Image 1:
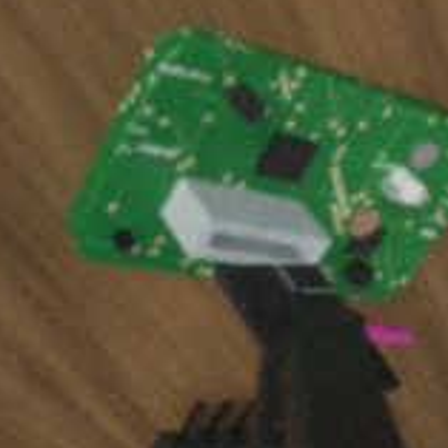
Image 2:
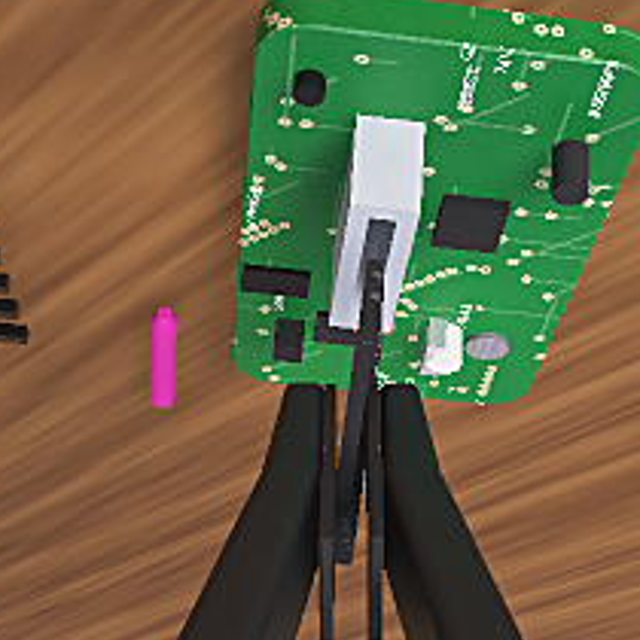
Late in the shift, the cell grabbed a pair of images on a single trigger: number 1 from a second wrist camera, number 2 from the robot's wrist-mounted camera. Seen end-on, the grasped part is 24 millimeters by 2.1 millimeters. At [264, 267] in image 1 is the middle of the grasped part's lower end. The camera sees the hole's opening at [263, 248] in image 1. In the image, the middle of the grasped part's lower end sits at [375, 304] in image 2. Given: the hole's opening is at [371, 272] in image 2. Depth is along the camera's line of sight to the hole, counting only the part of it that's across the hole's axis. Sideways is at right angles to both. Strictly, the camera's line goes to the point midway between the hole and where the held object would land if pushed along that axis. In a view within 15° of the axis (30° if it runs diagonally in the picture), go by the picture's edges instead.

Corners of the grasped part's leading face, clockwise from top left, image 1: [215, 263], [315, 263], [310, 271], [210, 271]
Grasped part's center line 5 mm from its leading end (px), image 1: [277, 285]
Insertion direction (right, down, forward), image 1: [-0.49, -0.67, 0.56]
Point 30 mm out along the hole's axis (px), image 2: [358, 474]
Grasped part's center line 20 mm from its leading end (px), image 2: [355, 445]
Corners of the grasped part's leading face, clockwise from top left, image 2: [367, 257], [384, 259], [382, 346], [366, 344]
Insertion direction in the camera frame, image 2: [0.05, -0.90, 0.43]
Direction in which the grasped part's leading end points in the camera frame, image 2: [0.12, -0.92, 0.37]
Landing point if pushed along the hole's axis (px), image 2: [378, 256]
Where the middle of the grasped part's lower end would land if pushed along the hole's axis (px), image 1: [247, 243]

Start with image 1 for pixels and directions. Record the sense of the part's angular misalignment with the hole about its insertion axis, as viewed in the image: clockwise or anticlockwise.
anticlockwise

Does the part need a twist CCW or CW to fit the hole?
It needs a 6° twist CW.

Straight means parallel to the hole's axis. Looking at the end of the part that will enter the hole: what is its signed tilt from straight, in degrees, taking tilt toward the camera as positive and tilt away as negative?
5°

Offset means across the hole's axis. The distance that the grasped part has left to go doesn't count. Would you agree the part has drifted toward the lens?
Yes

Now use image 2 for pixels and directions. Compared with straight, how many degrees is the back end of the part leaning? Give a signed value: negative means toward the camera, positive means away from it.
+3°

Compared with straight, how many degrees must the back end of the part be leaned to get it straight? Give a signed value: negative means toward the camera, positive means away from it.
-3°
